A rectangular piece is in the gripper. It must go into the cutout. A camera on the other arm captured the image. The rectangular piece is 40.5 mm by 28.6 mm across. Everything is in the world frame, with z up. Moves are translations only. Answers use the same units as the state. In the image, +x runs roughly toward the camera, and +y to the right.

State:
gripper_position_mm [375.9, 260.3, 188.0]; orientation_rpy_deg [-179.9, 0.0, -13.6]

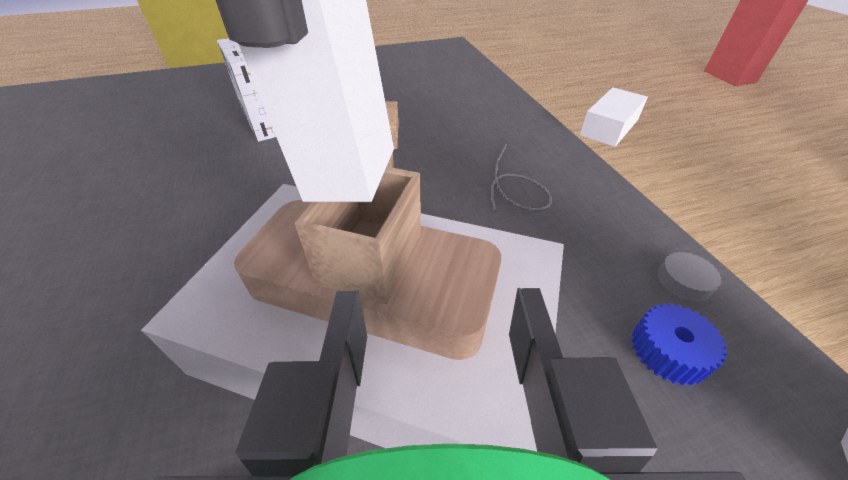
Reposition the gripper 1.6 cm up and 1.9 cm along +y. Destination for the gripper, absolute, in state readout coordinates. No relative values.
[375.9, 279.3, 204.0]
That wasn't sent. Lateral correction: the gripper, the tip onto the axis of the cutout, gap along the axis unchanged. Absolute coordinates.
[377.1, 263.2, 188.0]
